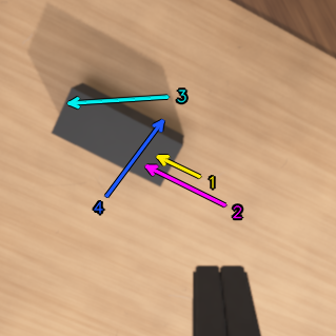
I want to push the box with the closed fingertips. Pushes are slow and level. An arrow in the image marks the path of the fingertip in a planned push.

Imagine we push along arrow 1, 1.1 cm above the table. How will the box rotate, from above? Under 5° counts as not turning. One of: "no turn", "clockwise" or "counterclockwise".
no turn
